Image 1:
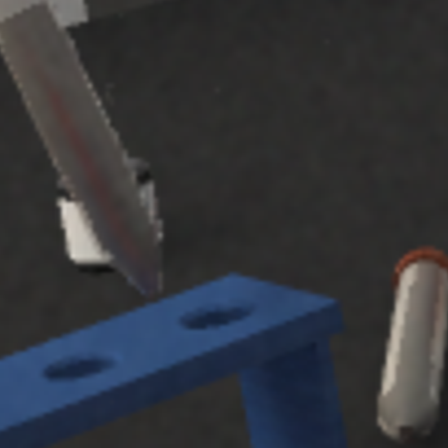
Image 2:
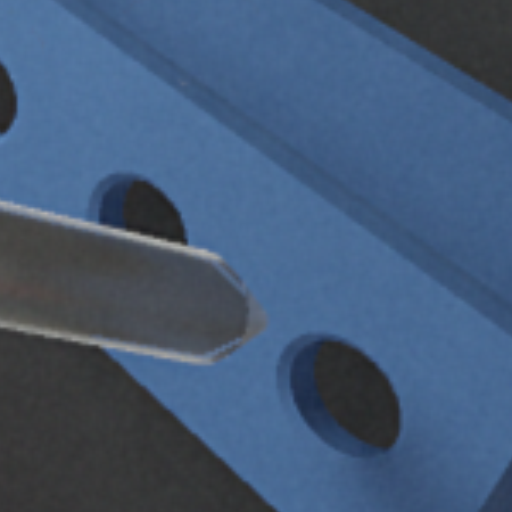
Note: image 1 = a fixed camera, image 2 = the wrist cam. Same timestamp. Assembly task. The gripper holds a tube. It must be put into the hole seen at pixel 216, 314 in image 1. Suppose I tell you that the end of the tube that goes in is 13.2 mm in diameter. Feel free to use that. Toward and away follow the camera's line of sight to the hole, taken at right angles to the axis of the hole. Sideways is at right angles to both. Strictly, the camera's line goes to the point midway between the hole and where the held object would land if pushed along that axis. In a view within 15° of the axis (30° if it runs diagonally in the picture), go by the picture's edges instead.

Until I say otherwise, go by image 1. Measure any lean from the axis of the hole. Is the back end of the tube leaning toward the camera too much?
No
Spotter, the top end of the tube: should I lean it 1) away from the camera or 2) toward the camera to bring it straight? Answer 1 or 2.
2
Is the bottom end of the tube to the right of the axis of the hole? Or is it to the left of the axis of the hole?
Left
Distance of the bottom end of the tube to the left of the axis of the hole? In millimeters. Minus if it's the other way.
11
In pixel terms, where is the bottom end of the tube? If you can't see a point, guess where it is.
(154, 293)
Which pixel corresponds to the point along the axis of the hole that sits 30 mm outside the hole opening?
(190, 171)
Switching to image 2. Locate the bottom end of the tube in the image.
(255, 318)
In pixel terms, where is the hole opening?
(338, 400)
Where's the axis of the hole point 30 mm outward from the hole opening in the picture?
(179, 458)
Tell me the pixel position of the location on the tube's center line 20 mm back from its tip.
(153, 296)
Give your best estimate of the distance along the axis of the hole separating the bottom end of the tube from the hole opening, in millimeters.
7
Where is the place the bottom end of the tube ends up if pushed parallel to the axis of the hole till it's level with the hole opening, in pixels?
(289, 308)
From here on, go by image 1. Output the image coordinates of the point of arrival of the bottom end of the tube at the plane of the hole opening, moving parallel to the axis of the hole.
(160, 325)
